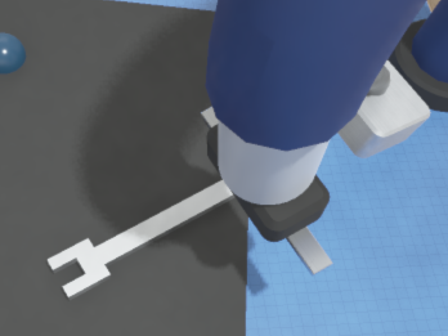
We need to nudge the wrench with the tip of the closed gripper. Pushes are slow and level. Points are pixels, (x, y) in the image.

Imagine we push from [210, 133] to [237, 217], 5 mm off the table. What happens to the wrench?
It slides, and turns clockwise by about 20° (seen from above).
